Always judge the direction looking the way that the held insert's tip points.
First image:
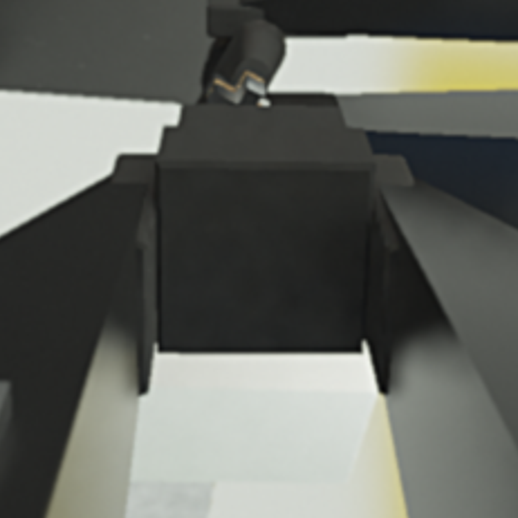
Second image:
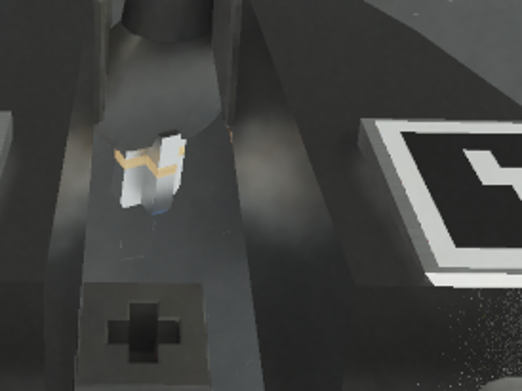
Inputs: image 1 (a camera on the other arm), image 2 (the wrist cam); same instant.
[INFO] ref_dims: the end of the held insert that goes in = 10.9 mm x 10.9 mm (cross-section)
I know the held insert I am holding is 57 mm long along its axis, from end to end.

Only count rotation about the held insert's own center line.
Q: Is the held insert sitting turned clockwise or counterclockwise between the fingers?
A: counterclockwise
